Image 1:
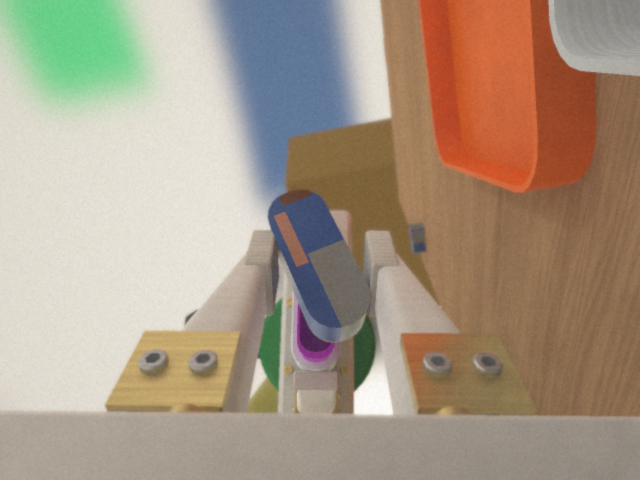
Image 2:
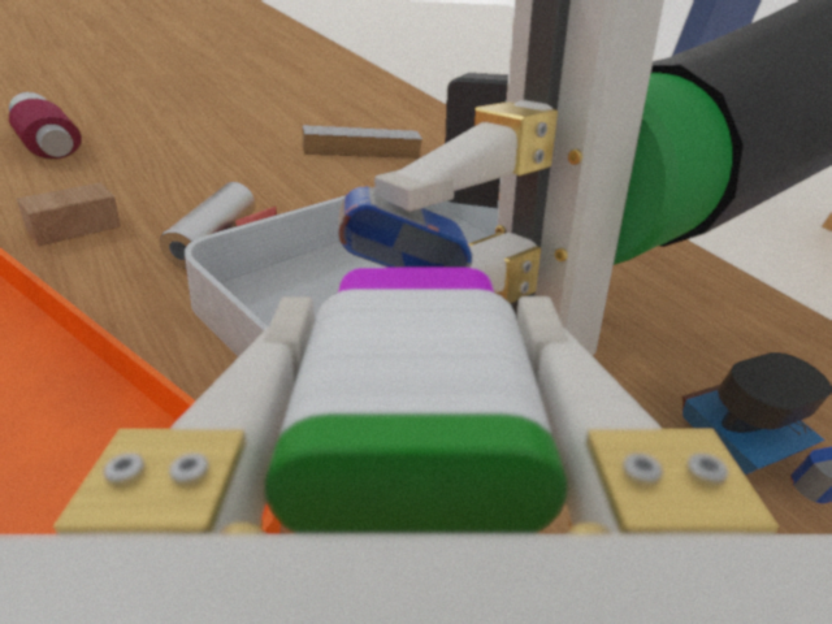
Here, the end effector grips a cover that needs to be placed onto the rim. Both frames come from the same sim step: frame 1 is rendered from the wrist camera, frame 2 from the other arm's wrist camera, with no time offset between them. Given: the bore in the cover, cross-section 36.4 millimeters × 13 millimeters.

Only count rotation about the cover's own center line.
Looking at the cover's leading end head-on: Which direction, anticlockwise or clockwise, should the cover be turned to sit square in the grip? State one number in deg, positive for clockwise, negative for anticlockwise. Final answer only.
-24

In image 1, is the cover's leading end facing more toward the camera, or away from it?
away

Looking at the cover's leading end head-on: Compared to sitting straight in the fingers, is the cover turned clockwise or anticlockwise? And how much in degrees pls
clockwise, 24 degrees

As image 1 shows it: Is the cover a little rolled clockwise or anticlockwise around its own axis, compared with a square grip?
anticlockwise
